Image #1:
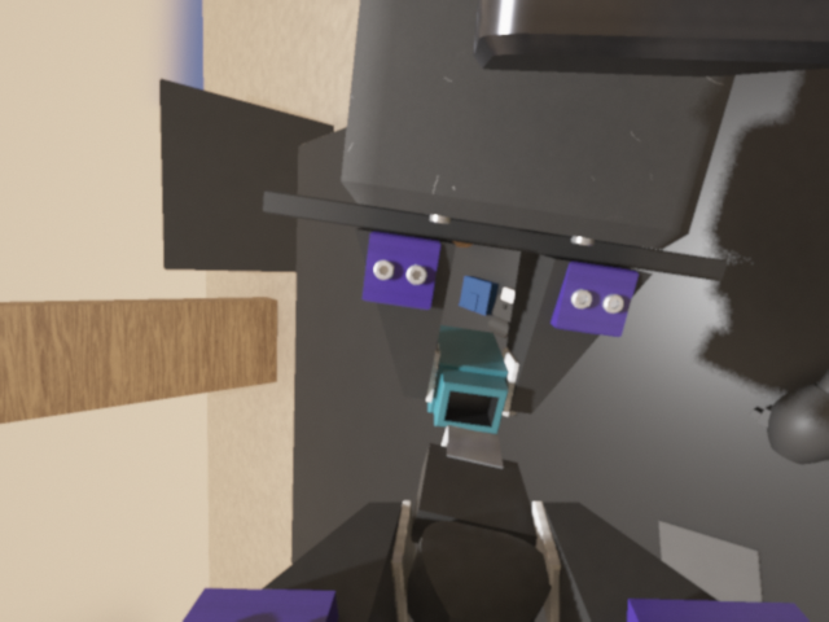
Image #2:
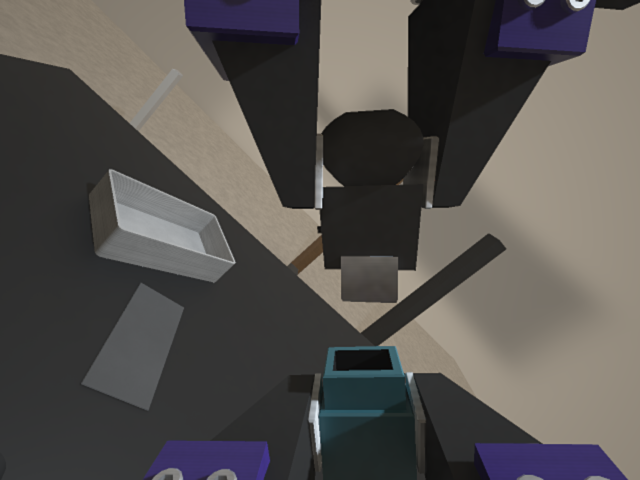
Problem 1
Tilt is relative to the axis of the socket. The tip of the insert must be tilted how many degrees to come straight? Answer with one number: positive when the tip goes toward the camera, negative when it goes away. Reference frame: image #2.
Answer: -4°
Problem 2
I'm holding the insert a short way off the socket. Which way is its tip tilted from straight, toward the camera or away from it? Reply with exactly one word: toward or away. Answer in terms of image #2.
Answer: toward
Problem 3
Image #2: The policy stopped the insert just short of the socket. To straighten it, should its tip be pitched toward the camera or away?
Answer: Its tip should be pitched away from the camera.
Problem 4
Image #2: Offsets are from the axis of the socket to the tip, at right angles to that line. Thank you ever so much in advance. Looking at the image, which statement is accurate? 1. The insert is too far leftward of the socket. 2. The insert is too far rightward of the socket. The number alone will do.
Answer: 2
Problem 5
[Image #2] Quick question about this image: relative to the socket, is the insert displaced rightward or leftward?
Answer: It's displaced rightward.
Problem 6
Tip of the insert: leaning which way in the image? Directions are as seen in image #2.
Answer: Left
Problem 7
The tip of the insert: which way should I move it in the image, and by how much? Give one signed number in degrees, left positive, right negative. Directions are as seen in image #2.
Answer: -3°
